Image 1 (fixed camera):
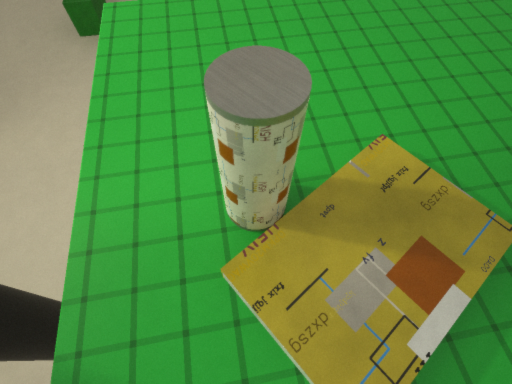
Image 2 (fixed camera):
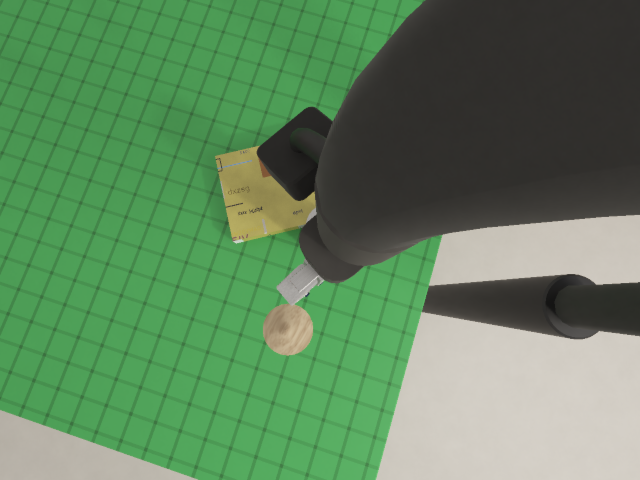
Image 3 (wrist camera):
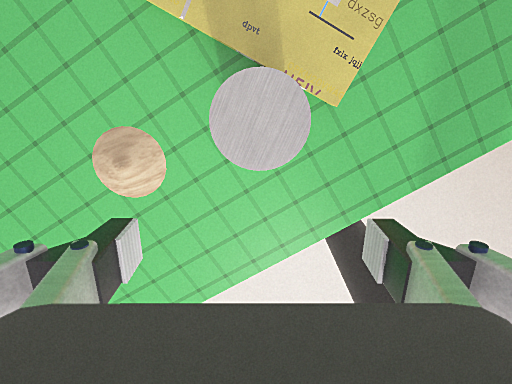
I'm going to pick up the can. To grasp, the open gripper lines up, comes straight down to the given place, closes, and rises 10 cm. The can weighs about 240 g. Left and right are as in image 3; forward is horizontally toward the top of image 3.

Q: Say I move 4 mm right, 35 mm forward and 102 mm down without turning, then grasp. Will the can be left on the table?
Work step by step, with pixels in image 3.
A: Open fingertips: (194, 111) and (321, 112)
Their height above the table: 97 mm
Way in: clear.
The fingers overlap it by 37 mm from their tips.
Width at the pads: 52 mm
Once gripped, the pads press on it head-on.
Weight: about 240 g
Center of mass: (258, 110), 2 mm horizontally from the middle of where it's gripped
The pads can hold that.
Answer: No
